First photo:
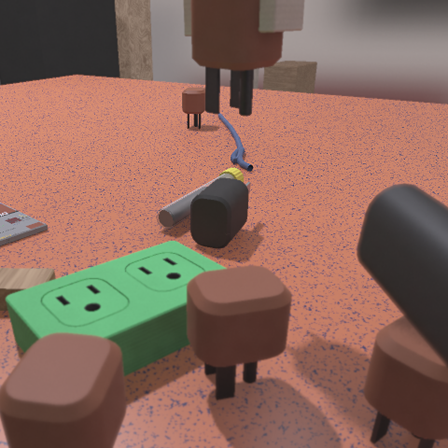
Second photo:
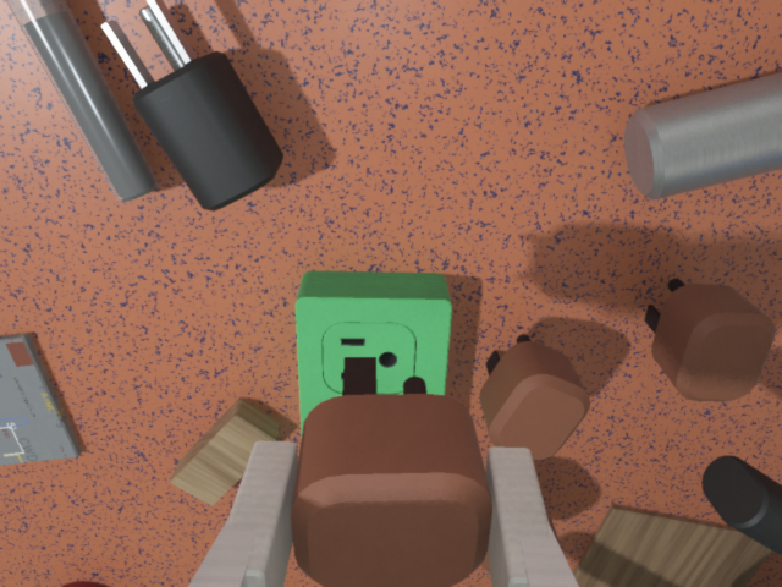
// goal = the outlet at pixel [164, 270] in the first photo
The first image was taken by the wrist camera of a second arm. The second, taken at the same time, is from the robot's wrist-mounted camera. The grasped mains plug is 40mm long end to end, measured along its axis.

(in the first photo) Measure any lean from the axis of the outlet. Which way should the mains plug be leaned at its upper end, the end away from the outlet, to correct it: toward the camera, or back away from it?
Back away from it

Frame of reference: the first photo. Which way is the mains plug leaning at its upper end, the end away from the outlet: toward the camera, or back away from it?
Toward the camera

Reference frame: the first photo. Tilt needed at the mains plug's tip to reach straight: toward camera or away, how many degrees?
Toward, 2°

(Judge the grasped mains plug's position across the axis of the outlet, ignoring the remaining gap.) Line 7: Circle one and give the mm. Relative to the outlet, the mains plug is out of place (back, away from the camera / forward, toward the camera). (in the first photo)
Back, away from the camera, 18 mm

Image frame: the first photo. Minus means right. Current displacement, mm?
-27 mm
